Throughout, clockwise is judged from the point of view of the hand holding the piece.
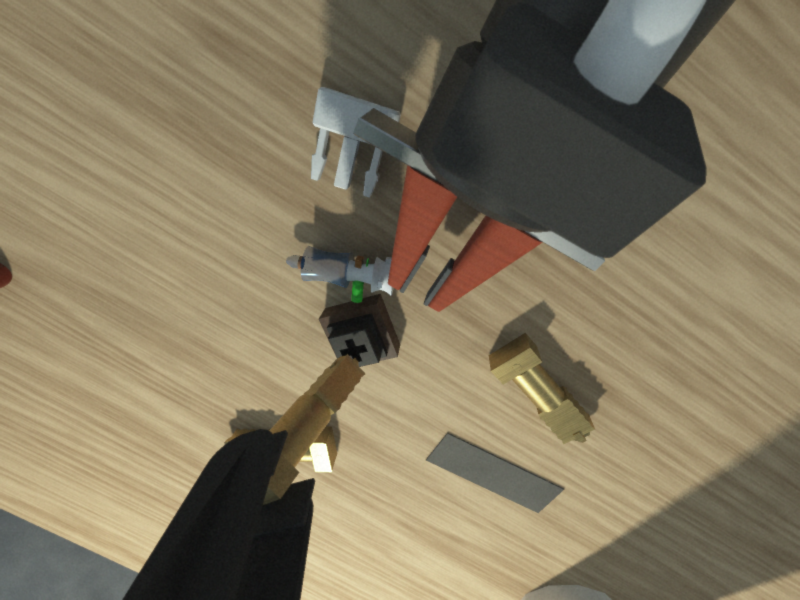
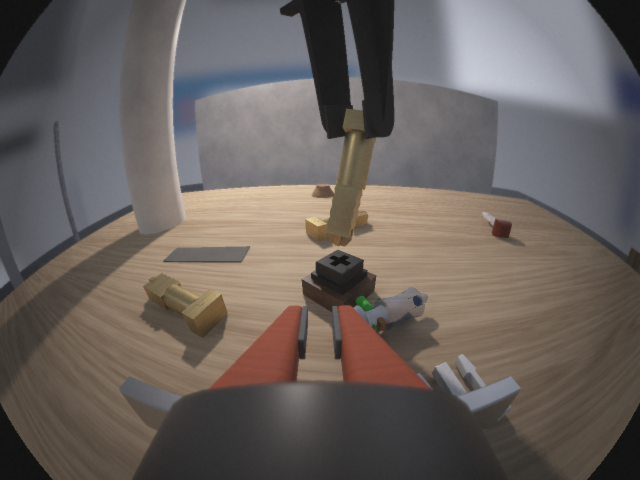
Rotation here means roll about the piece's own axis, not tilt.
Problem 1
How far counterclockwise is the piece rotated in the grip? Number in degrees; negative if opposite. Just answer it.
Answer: +25
